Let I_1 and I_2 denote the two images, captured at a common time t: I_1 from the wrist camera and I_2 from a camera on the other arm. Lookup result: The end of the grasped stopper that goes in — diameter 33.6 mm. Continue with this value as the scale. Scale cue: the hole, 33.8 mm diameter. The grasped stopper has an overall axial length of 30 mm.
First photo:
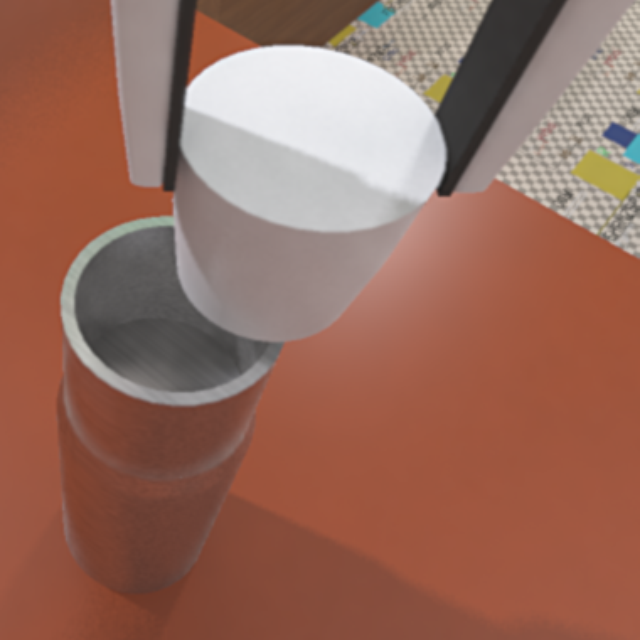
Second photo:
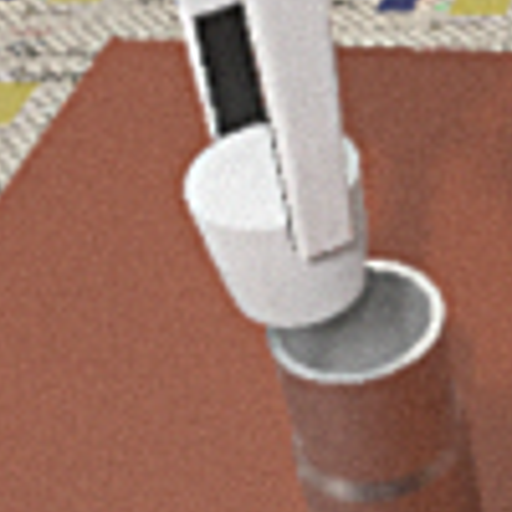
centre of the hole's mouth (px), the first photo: (174, 303)
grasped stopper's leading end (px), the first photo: (264, 267)
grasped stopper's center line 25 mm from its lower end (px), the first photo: (300, 156)
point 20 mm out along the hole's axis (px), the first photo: (189, 224)
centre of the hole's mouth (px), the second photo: (355, 319)
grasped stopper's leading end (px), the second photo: (300, 280)
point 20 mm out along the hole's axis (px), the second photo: (339, 248)
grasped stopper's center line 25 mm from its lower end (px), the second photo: (277, 191)
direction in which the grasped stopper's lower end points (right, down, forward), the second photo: [0.07, 0.73, 0.68]
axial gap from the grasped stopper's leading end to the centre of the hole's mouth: 3.5 mm
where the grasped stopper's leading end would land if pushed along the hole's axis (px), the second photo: (303, 291)
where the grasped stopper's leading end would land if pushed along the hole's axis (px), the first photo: (260, 280)
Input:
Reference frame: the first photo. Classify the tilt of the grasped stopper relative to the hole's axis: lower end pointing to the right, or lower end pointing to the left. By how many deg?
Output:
0 degrees
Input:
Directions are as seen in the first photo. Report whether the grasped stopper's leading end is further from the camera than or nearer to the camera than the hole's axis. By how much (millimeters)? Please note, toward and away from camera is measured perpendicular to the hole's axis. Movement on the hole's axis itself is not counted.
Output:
further, 9.0 mm
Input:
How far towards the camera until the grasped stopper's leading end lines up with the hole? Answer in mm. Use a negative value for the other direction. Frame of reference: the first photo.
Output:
9.0
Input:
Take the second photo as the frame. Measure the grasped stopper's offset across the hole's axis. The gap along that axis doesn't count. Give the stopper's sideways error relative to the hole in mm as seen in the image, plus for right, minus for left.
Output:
-9.4 mm
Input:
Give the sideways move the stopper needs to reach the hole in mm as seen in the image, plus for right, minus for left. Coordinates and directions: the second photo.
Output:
+9.4 mm
